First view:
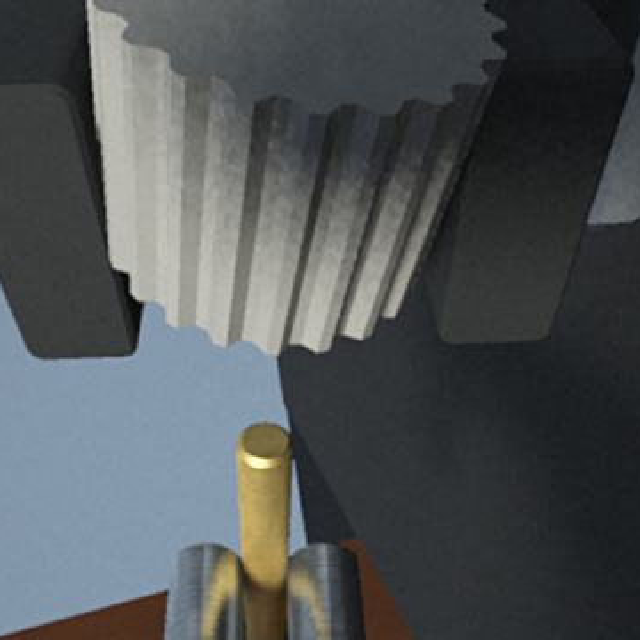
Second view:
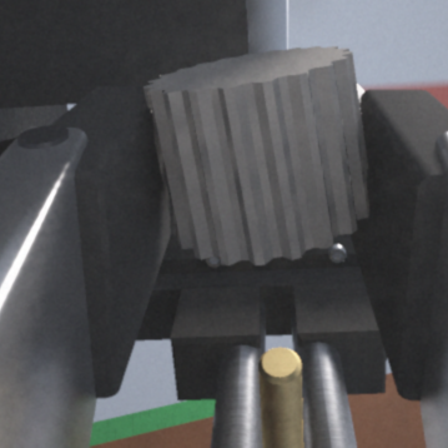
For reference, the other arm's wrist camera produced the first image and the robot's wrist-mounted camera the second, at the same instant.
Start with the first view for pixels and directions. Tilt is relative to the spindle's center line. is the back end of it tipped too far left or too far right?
right
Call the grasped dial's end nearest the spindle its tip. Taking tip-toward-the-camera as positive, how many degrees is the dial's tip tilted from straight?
-4 degrees
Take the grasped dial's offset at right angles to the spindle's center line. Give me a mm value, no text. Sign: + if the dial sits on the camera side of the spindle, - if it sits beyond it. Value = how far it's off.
-1.5
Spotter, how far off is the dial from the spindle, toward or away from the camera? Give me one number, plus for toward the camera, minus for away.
-1.5 mm
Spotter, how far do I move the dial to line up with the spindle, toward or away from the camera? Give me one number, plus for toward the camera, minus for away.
+1.5 mm
